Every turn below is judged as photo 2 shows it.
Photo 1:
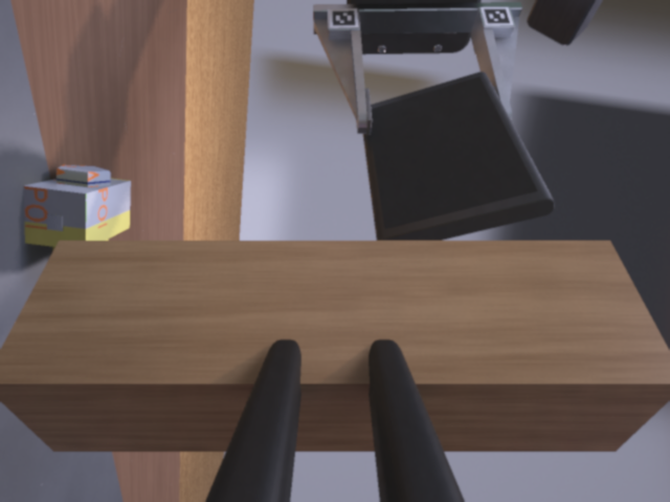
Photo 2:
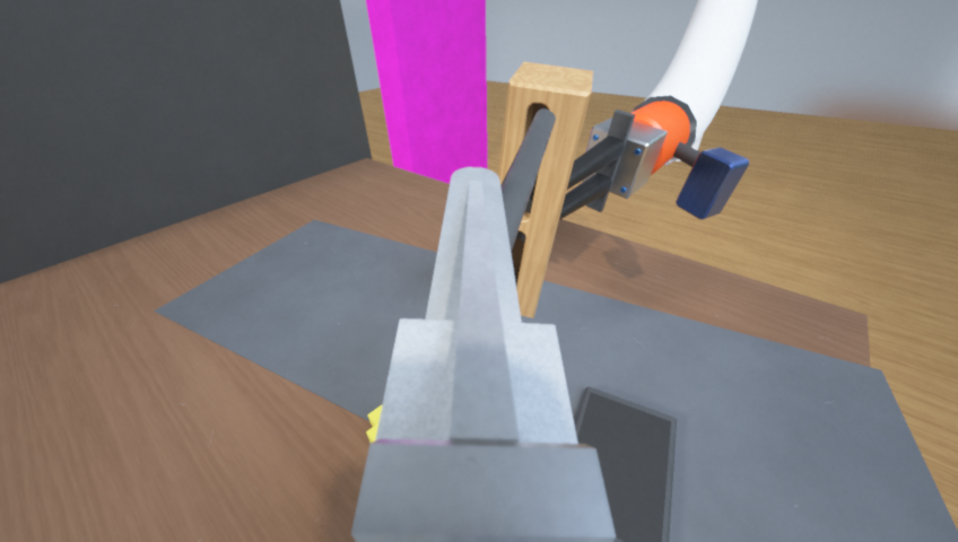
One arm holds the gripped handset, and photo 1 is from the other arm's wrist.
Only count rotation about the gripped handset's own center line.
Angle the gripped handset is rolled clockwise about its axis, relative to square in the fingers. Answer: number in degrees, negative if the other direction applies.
18
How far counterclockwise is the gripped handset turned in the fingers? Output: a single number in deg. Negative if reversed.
-18
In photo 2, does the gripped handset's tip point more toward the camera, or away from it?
away
